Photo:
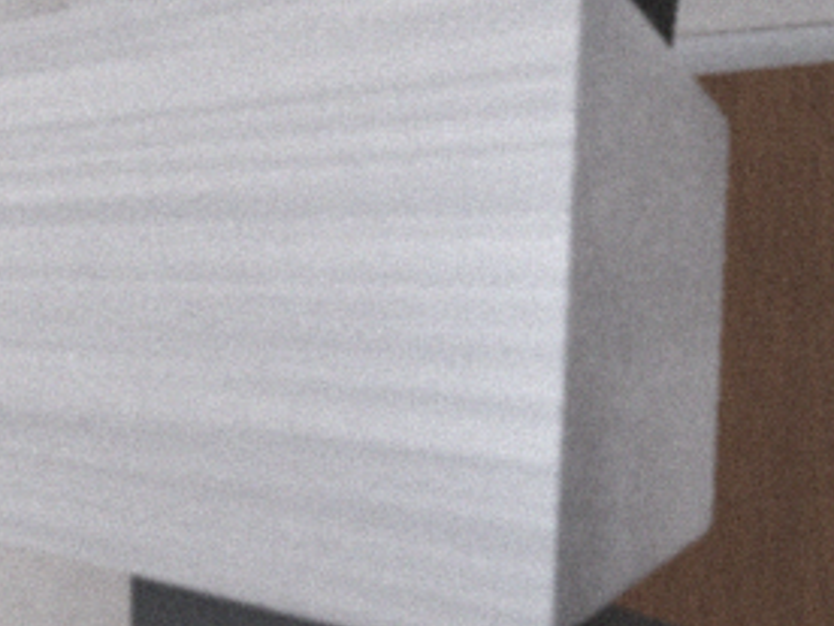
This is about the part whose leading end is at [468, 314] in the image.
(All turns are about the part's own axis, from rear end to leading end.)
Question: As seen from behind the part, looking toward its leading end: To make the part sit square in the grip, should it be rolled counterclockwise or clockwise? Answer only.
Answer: Counterclockwise

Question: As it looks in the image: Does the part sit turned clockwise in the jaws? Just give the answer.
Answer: Yes

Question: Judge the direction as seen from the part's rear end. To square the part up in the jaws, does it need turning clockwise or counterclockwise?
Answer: Counterclockwise
